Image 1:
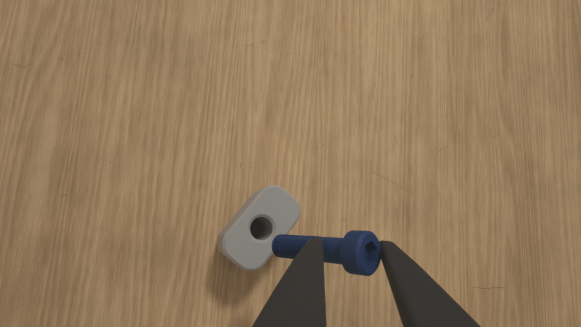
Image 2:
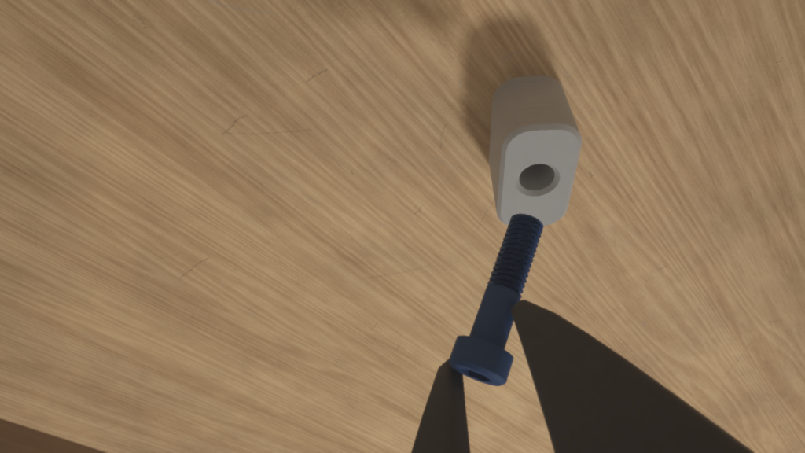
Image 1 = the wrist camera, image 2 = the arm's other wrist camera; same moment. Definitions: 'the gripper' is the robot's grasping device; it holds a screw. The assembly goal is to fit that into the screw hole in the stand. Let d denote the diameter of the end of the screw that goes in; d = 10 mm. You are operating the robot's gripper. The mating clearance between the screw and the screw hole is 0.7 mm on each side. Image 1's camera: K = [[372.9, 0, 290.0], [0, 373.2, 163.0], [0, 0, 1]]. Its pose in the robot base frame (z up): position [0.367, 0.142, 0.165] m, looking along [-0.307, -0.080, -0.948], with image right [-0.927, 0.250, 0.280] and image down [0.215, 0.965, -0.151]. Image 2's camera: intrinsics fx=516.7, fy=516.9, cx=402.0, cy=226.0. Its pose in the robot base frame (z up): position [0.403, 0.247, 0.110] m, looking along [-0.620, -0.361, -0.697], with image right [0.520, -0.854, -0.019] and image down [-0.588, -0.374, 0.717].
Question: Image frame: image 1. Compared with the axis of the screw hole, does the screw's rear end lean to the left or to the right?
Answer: right

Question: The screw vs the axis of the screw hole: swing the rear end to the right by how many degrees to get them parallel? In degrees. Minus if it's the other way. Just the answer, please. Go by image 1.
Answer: -29

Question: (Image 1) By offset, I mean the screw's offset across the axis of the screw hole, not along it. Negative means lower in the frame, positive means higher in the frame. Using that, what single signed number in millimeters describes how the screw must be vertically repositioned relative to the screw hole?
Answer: +7.0 mm

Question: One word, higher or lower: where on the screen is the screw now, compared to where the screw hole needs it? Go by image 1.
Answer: lower

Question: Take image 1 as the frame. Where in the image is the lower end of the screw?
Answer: (279, 245)

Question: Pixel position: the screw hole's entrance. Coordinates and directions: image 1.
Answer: (262, 228)

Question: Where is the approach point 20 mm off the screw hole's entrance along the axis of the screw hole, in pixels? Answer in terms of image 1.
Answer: (271, 229)

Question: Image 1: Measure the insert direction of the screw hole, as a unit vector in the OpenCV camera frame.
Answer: [-0.28, 0.15, 0.95]

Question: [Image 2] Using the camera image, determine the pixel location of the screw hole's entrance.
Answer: (537, 180)

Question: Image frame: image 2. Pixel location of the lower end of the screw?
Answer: (527, 222)

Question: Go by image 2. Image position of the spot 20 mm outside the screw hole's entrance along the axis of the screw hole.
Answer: (548, 224)

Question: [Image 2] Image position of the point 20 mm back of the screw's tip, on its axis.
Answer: (506, 283)

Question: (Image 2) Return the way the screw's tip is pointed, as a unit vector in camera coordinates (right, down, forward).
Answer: [0.38, -0.85, 0.38]

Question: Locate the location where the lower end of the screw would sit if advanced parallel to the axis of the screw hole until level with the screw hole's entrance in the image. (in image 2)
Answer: (516, 172)

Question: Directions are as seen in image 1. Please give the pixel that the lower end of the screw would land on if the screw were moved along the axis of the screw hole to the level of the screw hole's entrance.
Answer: (268, 243)
